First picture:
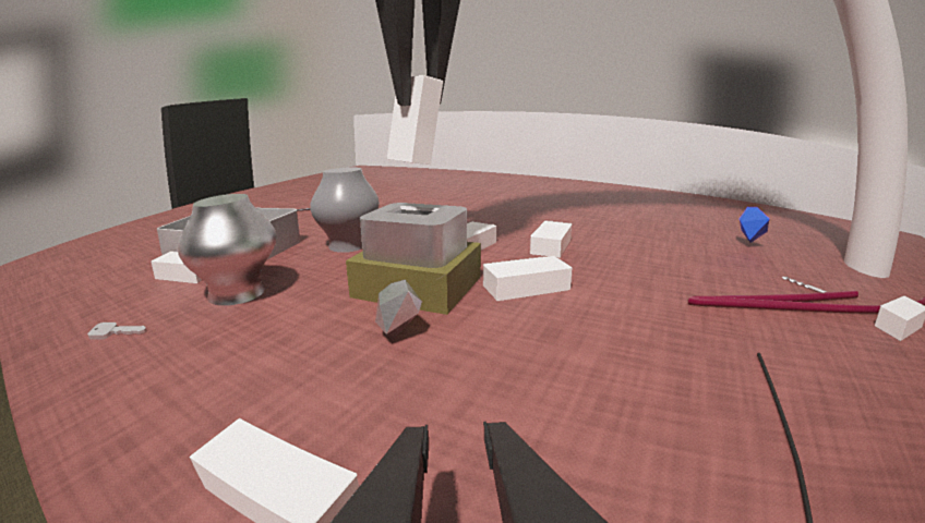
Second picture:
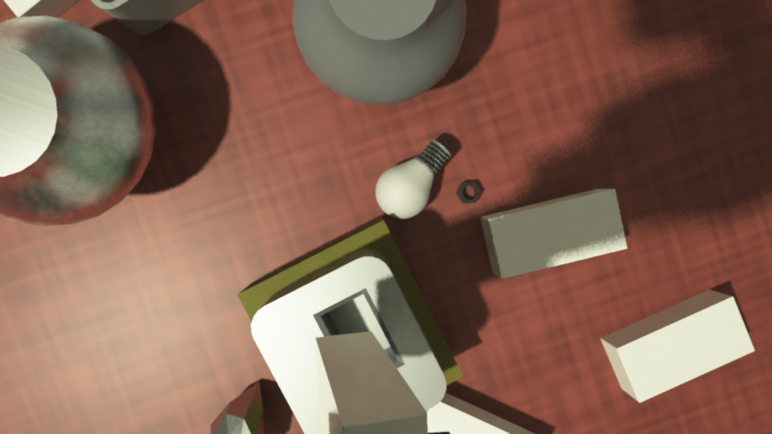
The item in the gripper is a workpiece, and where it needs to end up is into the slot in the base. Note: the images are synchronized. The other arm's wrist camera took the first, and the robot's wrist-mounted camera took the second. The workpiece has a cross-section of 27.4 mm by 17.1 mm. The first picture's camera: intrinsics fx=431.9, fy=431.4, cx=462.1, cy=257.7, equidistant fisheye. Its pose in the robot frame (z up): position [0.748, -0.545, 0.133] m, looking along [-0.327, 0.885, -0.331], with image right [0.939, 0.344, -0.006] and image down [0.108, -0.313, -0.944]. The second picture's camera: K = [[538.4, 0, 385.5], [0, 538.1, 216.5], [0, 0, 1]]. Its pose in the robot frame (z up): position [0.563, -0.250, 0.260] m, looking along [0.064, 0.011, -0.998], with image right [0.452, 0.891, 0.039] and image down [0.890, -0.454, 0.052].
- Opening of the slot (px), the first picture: [412, 210]
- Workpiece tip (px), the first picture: [408, 161]
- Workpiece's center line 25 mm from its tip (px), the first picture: [413, 126]
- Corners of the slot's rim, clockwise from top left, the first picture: [389, 211], [401, 206], [436, 208], [425, 214]
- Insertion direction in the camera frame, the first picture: [0.01, 0.94, 0.33]
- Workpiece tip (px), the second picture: [345, 378]
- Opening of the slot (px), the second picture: [359, 339]
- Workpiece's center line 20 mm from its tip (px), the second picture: [356, 405]
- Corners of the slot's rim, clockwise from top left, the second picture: [319, 317], [363, 295], [398, 362], [354, 384]
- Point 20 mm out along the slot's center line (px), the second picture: [358, 356]
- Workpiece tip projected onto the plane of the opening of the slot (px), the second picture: [349, 344]
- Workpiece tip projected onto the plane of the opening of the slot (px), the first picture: [410, 211]
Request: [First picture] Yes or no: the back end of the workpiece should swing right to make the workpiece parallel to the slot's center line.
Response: No
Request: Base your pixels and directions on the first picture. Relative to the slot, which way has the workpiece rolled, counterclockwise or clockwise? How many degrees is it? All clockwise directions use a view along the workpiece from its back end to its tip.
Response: 24° clockwise
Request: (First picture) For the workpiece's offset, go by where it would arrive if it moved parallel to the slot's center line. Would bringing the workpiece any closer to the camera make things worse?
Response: Yes
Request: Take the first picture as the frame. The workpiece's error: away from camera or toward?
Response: Toward the camera.
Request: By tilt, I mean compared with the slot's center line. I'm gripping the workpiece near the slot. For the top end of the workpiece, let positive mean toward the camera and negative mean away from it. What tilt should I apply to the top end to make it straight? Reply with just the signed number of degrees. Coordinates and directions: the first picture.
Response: 5
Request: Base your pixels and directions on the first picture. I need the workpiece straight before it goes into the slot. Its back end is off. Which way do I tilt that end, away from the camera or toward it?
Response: Toward the camera.
